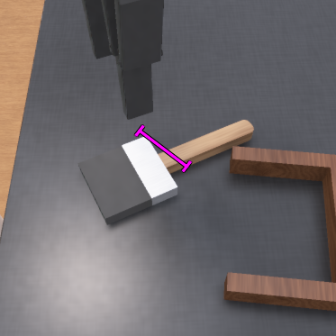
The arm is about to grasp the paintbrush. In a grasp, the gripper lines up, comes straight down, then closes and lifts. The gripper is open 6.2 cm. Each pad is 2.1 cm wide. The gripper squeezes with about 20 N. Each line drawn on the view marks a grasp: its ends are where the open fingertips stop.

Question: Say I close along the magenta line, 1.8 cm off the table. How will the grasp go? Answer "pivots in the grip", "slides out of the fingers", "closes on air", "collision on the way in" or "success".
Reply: closes on air
